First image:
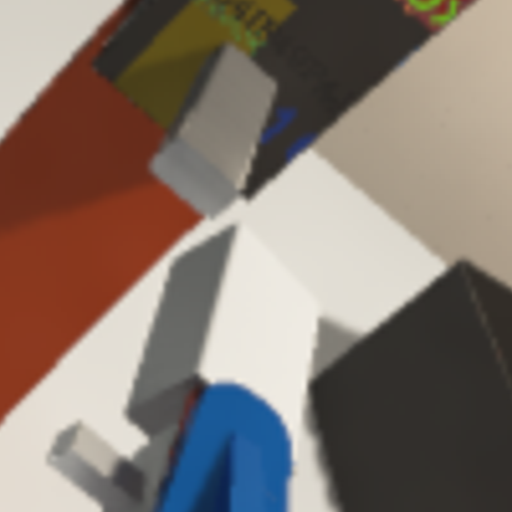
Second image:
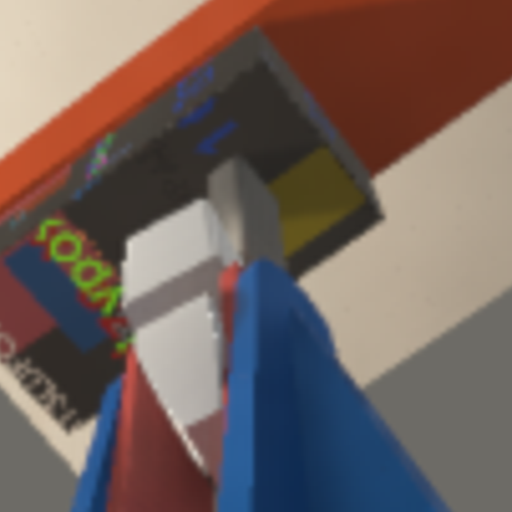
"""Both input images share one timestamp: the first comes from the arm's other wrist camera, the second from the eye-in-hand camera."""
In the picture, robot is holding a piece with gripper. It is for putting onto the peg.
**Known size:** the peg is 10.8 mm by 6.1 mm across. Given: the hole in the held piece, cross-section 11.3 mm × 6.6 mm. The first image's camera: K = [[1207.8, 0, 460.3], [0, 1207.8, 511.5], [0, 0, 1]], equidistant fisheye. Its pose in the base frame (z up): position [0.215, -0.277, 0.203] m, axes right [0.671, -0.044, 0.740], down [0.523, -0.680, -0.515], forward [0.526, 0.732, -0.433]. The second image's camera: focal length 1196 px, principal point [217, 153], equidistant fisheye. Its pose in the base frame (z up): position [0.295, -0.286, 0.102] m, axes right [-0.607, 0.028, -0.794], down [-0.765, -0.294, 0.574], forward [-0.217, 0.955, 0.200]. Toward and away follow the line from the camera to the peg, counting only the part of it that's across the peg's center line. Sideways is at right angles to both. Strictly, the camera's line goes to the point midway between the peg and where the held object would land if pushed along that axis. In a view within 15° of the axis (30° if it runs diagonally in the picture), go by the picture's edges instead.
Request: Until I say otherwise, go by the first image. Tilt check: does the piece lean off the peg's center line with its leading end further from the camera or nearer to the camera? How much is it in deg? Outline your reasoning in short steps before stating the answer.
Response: Leading end at [247, 283]
10 mm back along its center line: [232, 341]
If it were straight, that would be at [234, 329]
The difference has a component of 12.7 px further from the camera
At about 7.67 px/mm, that's 12.7 / 7.67 = 1.7 mm
Its rear end leans asin(1.7 / 10) = 10° that way, so its leading end points nearer to the camera
=> 10° nearer
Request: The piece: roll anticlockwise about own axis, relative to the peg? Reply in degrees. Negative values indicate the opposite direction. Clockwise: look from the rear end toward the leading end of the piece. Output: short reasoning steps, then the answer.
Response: Across its leading end, its midline runs from [204, 239] to [288, 325]
Matched to the peg, that would run from [196, 244] to [295, 320]
So it's rolled about 10° clockwise
=> -10
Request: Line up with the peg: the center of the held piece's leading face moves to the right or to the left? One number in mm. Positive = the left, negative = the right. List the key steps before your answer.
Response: Leading end at [247, 283], peg at [195, 179]
Gap along the axis ≈ 12.3 mm
Pushed straight on, it lands at [260, 233]
Its miss has a component of 79.2 px to the right
Scale that way ≈ 8.1 px/mm
Offset = 79.2 / 8.1 = 9.8 mm
=> 9.8
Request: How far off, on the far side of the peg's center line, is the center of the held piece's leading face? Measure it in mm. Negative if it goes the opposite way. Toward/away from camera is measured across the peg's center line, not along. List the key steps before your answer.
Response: The first image: leading end at [247, 283], peg at [195, 179]
The second image: leading end at [196, 275], peg at [251, 293]
Let g be the gap along the axis, d the offset away from the first image's camera, and s the offset to the right in the first image
s ≈ 9.8 mm
In the first image it looks 8.9 mm out along the axis: 0.46 g + 0.89 d - 0.06 s = 8.9
In the second image it looks -2.5 mm out along the axis: 0.44 g - 0.77 d - 0.47 s = -2.5
Solving: g = 12.3 mm, d = 4.3 mm
=> 4.3
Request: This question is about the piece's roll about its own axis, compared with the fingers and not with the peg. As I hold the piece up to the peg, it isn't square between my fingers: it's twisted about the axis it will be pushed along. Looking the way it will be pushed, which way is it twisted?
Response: Clockwise
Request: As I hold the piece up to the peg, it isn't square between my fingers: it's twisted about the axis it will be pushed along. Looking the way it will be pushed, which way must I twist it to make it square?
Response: Counterclockwise
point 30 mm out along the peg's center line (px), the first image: [144, 306]
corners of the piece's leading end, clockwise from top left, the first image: [169, 259], [240, 217], [323, 306], [253, 343]
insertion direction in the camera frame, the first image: [-0.01, -0.65, 0.76]
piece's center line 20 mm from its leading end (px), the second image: [205, 331]
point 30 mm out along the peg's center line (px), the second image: [258, 419]
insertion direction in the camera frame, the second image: [0.00, -0.33, 0.94]
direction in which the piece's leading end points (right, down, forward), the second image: [-0.06, -0.18, 0.98]
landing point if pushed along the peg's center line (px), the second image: [198, 233]
